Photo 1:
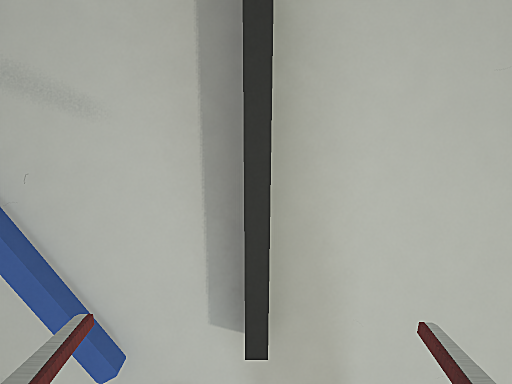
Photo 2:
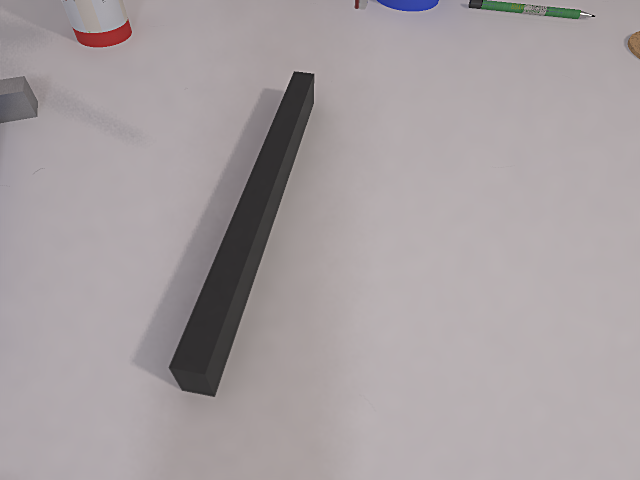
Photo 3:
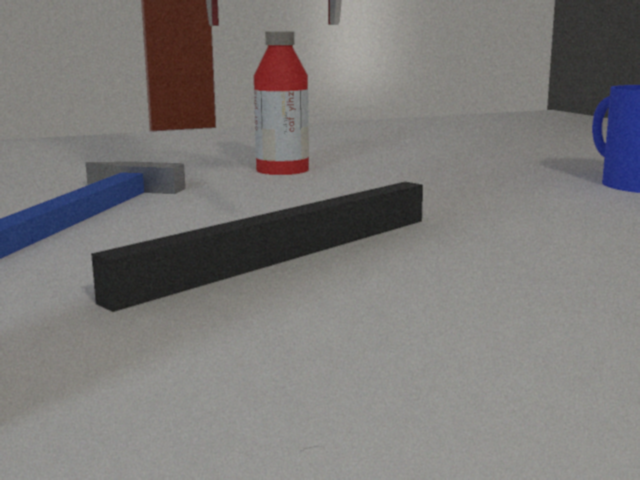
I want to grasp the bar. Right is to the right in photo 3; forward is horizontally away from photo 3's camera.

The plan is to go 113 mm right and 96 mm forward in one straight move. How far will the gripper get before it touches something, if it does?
All the way
